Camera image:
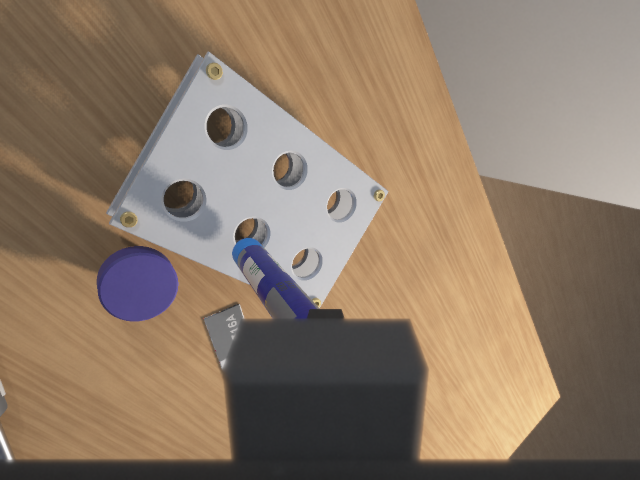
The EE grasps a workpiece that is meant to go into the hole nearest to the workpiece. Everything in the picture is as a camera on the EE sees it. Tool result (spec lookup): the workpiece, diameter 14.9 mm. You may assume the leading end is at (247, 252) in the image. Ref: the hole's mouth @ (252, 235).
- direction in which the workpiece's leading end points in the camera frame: [-0.41, -0.31, 0.86]
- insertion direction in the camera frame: [-0.49, -0.31, 0.81]
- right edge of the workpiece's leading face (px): (259, 250)
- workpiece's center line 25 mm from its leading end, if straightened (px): (266, 270)
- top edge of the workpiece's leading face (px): (246, 239)
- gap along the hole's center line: 8.9 mm
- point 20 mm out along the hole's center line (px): (267, 247)
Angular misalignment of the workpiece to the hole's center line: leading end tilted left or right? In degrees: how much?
5 degrees right
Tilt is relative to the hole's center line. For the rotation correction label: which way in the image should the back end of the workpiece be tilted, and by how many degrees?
Right, 5°
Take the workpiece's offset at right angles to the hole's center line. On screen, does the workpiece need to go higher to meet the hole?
Yes
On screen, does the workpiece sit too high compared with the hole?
No
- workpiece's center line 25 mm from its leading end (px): (261, 270)
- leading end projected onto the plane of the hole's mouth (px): (240, 246)
